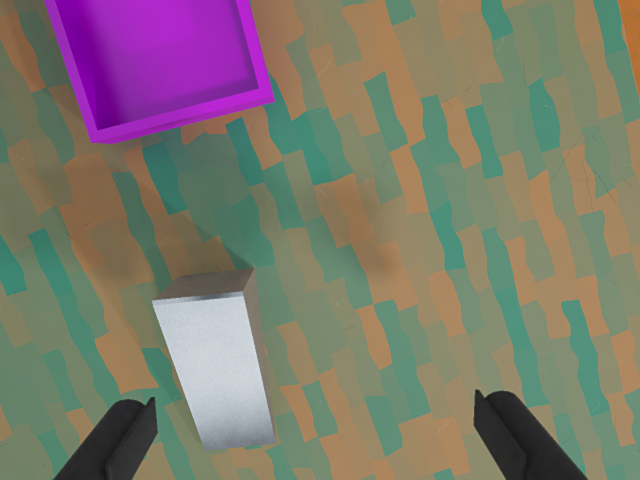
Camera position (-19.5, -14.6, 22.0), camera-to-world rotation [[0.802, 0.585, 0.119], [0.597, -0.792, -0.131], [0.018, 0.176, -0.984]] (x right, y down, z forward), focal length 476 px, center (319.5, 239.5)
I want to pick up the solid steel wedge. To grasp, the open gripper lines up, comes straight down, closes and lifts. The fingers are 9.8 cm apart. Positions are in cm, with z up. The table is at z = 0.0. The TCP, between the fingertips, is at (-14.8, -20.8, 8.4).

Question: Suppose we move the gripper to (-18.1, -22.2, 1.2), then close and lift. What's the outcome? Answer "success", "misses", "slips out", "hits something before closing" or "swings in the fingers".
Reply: success

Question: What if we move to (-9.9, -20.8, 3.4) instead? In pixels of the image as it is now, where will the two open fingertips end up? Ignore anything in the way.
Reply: (290, 412) and (521, 407)

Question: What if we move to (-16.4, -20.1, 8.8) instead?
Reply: (118, 372) and (451, 365)
